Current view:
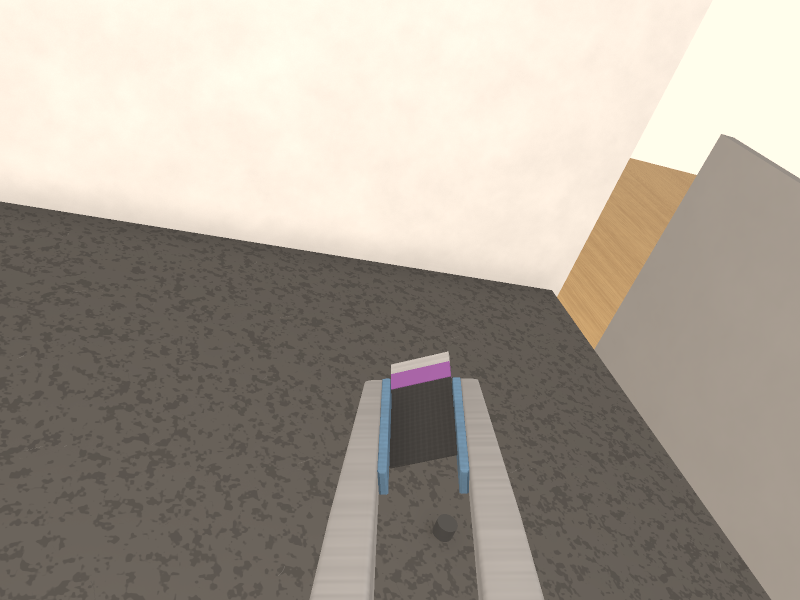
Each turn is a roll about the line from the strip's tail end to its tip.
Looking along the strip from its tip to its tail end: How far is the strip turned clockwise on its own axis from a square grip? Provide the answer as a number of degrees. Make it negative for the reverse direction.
15
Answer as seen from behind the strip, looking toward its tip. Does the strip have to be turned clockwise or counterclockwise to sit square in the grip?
clockwise
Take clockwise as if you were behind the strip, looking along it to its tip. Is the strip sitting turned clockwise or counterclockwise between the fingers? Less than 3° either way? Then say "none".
counterclockwise
